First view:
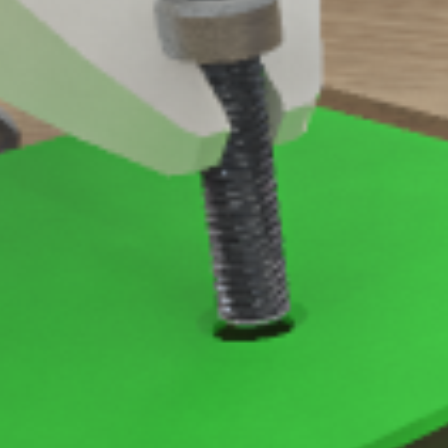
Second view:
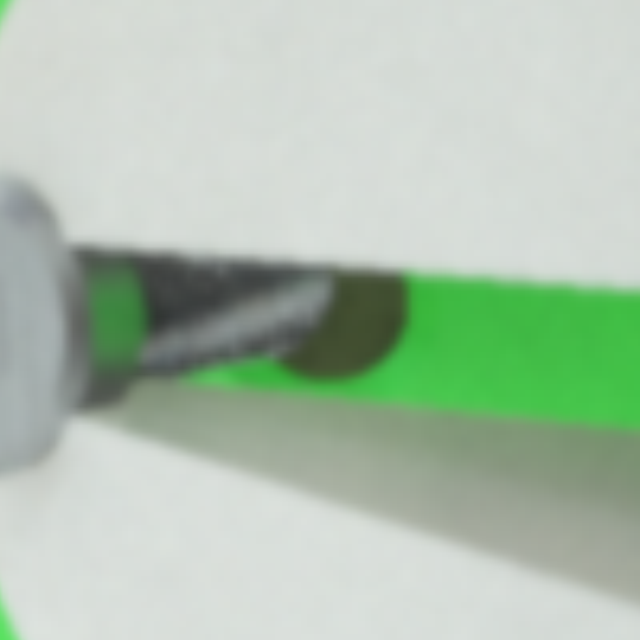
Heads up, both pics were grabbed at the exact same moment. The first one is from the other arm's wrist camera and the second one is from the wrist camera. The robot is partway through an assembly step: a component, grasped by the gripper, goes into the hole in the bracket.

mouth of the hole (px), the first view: (252, 318)
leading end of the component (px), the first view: (254, 311)
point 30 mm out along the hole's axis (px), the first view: (223, 51)
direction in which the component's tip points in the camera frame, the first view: [0.03, 0.89, 0.45]
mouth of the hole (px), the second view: (315, 302)
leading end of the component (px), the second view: (256, 283)
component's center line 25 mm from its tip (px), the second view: (51, 312)
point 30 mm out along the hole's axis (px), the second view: (100, 372)
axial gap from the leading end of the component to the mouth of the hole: 1.9 mm
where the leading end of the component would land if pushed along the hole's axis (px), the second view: (267, 280)
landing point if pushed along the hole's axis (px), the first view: (256, 327)

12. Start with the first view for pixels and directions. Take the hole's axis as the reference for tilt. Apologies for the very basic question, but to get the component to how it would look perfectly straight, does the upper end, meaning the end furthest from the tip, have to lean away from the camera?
Yes

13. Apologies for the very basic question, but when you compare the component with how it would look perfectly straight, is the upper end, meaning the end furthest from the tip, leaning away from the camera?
No

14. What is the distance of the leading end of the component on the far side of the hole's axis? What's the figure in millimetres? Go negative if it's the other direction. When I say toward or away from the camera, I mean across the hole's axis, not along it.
-2.7

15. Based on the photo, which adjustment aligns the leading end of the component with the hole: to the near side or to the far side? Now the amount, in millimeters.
far side, 2.7 mm

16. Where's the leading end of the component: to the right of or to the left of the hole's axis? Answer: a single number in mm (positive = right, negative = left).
0.3

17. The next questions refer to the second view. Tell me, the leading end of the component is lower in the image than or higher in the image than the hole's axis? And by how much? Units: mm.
higher, 1.8 mm

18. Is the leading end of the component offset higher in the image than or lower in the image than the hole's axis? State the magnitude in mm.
higher, 1.8 mm

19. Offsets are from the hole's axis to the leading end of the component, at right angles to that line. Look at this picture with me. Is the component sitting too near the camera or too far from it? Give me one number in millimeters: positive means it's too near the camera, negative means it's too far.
-1.9 mm
